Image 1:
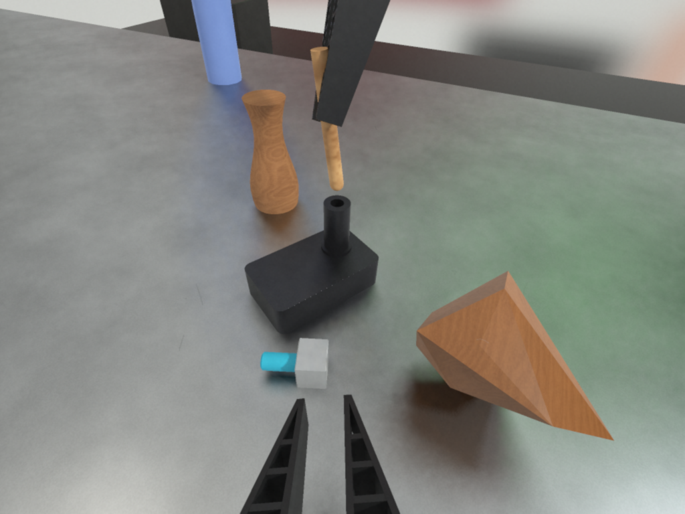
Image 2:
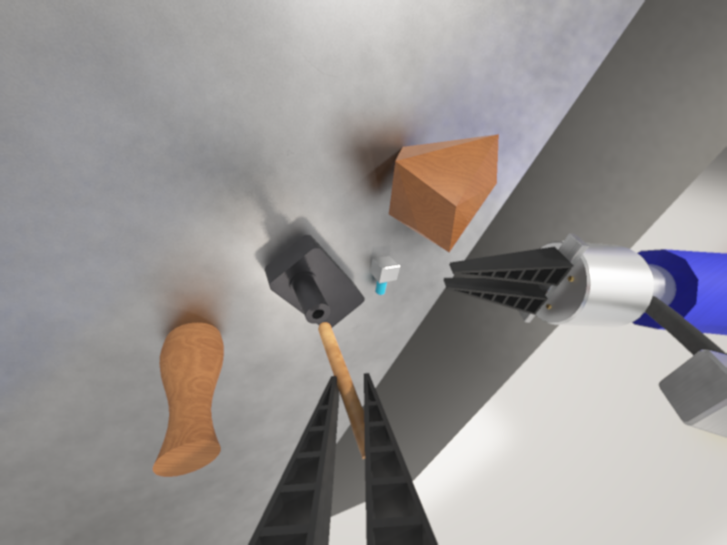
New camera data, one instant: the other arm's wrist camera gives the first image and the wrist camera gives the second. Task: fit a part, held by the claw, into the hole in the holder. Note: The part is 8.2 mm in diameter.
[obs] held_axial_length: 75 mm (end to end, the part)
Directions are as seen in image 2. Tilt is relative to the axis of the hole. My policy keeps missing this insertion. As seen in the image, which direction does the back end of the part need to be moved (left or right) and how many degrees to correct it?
Right, 4 degrees
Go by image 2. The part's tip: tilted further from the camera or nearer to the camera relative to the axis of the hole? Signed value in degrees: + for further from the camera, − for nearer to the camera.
-6
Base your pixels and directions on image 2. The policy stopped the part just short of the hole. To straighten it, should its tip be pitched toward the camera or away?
Its tip should be pitched away from the camera.
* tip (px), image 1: (337, 189)
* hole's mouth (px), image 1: (337, 203)
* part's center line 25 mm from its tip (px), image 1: (332, 150)
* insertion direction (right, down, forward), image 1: [-0.03, 0.72, 0.69]
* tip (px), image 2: (322, 323)
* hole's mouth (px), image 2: (318, 314)
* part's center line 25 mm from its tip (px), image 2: (335, 357)
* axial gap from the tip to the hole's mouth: 9.6 mm
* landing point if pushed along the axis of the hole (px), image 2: (318, 314)
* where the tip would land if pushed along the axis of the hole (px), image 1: (337, 203)
